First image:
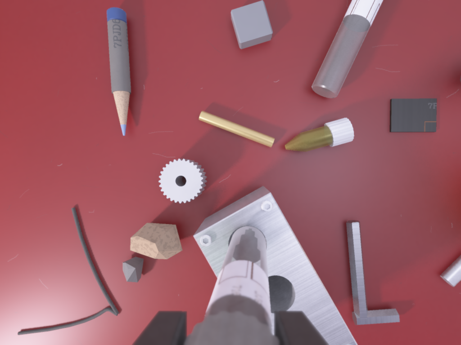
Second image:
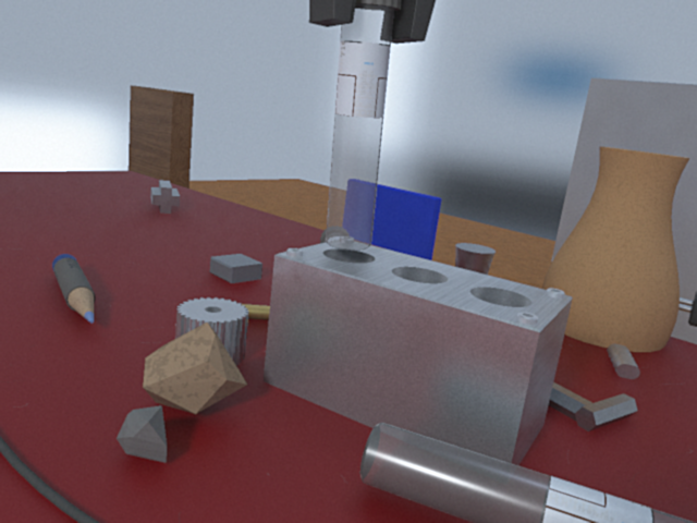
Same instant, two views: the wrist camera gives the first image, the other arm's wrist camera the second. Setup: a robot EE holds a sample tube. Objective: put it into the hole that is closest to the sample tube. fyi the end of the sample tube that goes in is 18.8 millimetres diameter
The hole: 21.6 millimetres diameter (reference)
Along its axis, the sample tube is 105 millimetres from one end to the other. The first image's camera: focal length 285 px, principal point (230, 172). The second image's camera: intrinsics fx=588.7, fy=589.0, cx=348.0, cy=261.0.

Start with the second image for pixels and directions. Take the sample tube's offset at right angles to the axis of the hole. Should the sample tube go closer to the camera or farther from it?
Closer

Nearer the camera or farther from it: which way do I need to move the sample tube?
Nearer the camera.

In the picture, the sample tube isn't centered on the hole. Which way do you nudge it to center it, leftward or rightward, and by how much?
Rightward, 1 mm

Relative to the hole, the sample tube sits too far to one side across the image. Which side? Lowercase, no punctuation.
left

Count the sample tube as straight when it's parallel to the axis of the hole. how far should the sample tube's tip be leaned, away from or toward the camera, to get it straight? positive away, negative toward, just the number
-4°

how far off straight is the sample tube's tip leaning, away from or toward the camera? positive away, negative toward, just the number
+4°

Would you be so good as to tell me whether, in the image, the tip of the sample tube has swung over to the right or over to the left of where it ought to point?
It has swung 2° over to the right.
